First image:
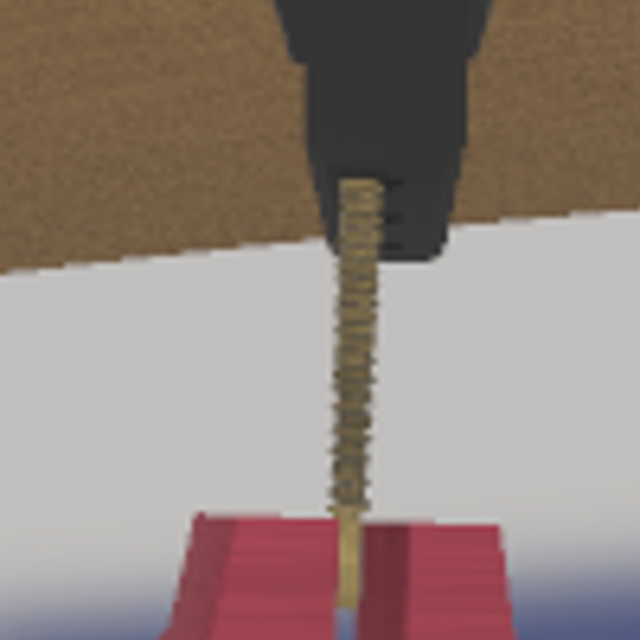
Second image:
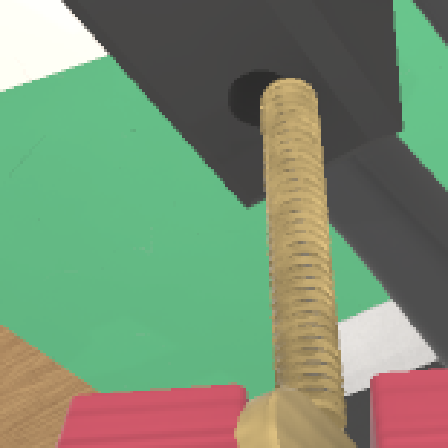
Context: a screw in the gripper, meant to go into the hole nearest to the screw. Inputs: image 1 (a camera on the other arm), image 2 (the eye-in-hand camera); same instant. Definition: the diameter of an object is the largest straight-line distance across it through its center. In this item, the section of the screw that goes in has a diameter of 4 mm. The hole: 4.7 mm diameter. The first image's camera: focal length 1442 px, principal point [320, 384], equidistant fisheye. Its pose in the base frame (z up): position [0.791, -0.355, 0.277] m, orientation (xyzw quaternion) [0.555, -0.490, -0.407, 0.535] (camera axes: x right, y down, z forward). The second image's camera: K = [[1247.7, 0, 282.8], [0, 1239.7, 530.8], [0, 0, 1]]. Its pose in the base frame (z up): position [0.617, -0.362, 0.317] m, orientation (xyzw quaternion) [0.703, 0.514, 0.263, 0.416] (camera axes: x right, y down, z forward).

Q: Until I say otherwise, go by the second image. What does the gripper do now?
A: Tilt the screw's rear end 2.4 degrees left, pivoting on its tip. Shift the screw 2 mm left. Then guide it straight in.
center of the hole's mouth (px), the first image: [379, 183]
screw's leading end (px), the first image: [361, 183]
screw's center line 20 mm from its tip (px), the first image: [352, 410]
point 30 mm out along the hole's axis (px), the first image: [382, 523]
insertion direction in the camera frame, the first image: [0.00, -1.00, 0.09]
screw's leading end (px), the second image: [288, 100]
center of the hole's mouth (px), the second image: [261, 99]
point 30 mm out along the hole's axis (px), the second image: [256, 446]
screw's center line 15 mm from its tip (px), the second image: [299, 252]
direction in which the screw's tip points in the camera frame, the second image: [-0.04, -0.83, 0.56]
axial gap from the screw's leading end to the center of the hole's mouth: 0 mm
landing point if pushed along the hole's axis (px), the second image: [288, 98]
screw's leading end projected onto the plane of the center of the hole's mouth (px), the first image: [361, 180]
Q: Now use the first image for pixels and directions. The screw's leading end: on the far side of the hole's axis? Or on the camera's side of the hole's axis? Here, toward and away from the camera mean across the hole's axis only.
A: camera's side
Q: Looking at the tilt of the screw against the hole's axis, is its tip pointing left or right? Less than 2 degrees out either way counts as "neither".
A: right
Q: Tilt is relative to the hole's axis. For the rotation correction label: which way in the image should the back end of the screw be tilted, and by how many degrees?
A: Right, 2.6°
